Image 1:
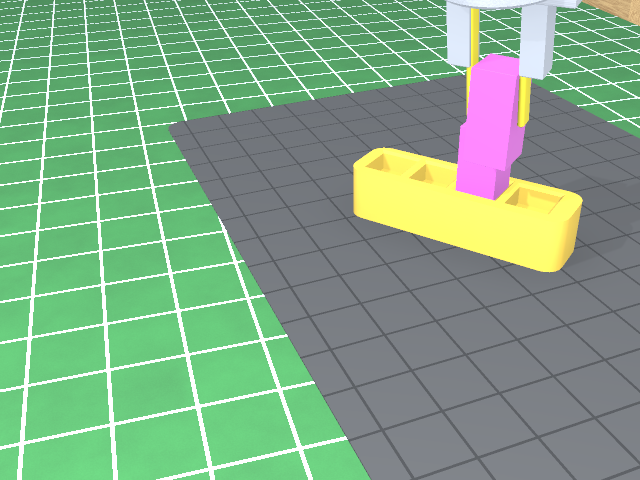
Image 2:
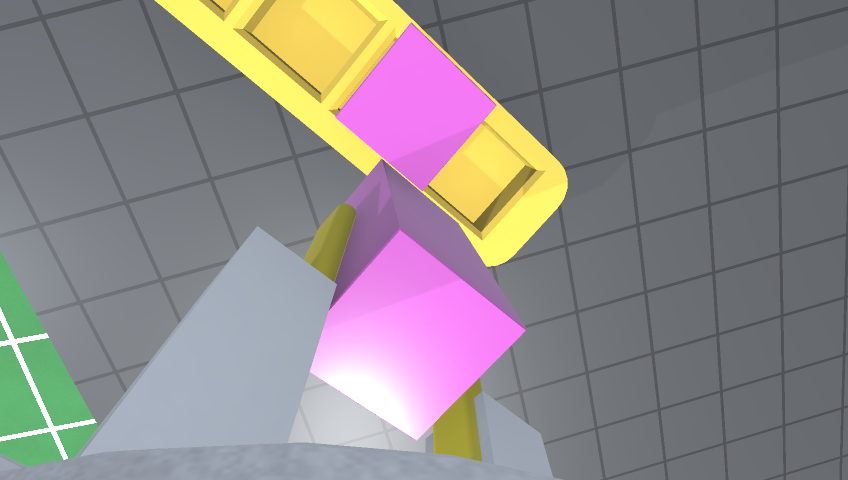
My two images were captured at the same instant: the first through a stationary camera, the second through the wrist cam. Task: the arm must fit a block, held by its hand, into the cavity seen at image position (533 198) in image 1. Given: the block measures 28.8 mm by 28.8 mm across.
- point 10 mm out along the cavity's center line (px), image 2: (487, 181)
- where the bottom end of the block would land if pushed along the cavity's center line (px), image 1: (487, 207)
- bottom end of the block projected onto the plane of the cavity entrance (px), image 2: (381, 201)
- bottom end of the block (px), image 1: (492, 157)
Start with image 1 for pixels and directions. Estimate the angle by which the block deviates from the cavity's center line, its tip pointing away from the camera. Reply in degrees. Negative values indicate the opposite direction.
1.9
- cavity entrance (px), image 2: (480, 176)
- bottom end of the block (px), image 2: (387, 229)
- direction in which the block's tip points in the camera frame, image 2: [-0.12, -0.33, 0.94]
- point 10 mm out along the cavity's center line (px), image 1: (534, 185)
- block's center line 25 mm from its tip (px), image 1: (496, 122)
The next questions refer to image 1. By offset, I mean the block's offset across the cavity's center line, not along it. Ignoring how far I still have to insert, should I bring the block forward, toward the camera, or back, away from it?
I should bring it back.
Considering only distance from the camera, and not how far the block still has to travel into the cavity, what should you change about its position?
Move it farther from the camera
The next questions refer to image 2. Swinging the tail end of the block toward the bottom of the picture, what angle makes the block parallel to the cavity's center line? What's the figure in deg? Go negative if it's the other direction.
-2.0
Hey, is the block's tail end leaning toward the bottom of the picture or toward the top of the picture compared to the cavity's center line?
down
